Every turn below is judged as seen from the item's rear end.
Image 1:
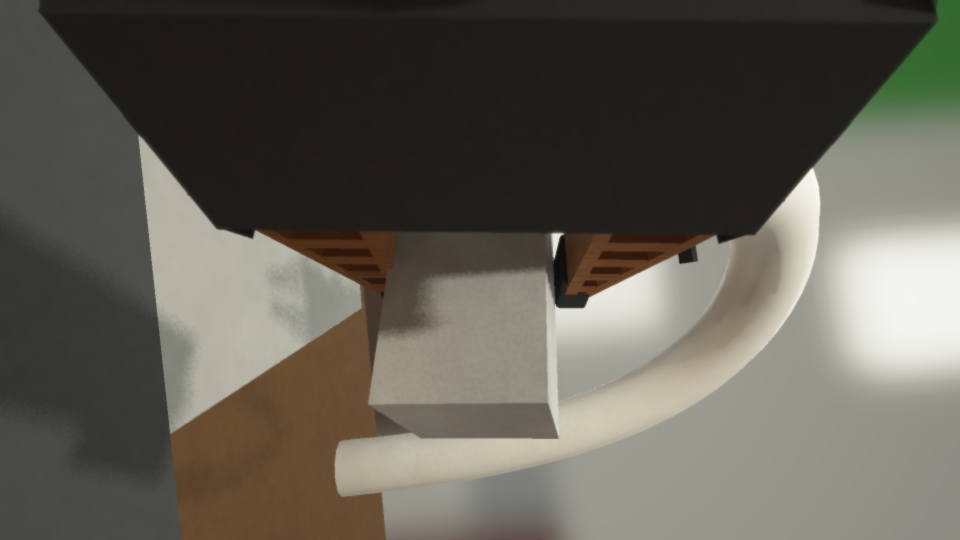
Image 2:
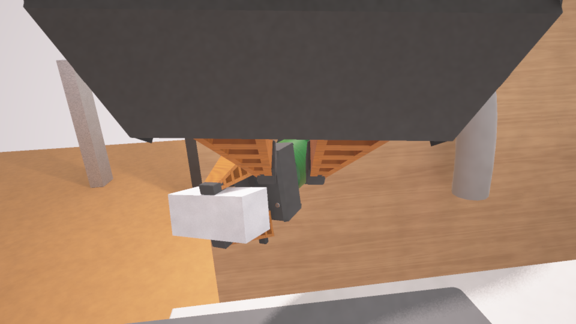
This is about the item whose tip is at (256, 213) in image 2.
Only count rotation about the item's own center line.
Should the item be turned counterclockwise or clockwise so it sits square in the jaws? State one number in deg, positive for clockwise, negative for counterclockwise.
+11
